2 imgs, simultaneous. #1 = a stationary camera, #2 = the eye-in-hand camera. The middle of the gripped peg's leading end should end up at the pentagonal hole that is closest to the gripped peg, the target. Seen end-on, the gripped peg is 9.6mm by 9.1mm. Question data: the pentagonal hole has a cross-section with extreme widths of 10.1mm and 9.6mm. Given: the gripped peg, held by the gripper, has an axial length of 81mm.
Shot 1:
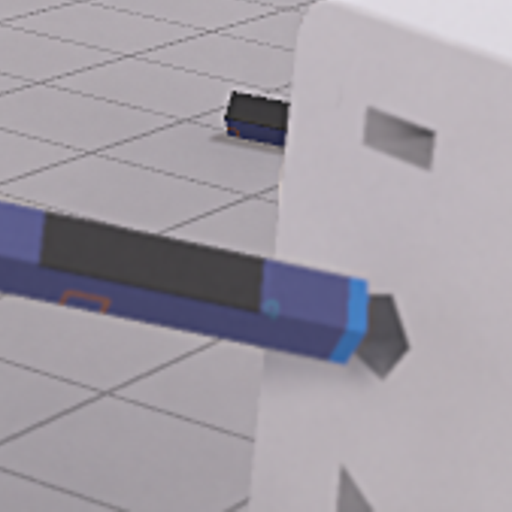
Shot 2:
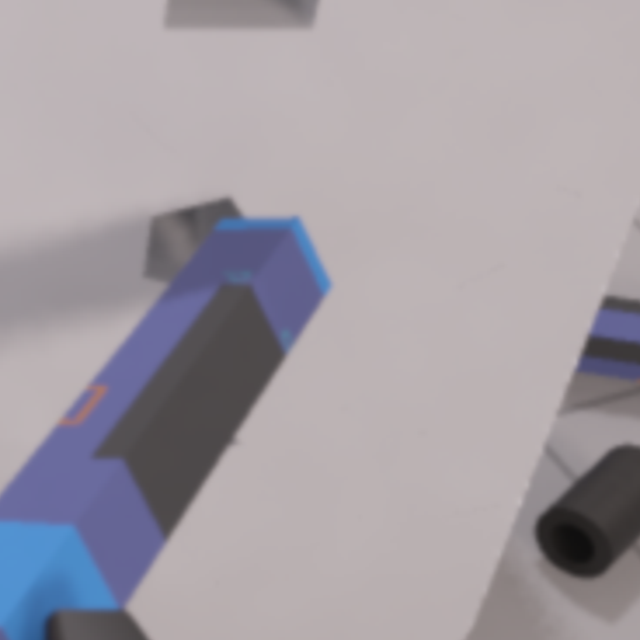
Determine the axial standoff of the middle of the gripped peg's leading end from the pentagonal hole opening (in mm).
7.4
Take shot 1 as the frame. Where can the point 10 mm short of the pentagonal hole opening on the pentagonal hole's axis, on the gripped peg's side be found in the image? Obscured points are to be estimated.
(309, 345)
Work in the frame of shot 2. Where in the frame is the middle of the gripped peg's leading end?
(267, 267)
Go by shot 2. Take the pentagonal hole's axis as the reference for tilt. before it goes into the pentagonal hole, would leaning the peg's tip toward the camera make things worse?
no
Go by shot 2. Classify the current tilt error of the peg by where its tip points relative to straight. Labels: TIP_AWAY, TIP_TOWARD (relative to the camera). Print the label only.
TIP_AWAY
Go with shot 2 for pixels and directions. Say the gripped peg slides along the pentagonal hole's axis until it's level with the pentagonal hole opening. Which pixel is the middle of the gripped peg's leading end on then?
(251, 208)
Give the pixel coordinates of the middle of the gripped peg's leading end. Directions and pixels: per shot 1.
(353, 318)
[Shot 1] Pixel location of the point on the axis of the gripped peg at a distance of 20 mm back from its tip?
(176, 280)
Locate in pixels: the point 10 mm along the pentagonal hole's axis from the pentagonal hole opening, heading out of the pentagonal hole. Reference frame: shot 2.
(218, 328)
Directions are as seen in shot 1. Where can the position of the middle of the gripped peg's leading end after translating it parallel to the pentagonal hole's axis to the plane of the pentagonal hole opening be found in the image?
(403, 309)
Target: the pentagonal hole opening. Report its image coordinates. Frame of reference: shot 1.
(377, 332)
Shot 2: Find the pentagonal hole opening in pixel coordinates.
(200, 247)
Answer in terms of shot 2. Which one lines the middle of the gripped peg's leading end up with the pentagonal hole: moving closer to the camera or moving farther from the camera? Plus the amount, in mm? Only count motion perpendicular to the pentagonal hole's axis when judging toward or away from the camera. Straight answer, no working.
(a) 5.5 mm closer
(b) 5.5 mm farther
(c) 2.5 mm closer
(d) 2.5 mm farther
d
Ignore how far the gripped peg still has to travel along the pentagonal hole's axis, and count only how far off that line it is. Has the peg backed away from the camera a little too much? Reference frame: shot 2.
No
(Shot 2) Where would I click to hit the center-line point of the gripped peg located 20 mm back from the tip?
(178, 390)
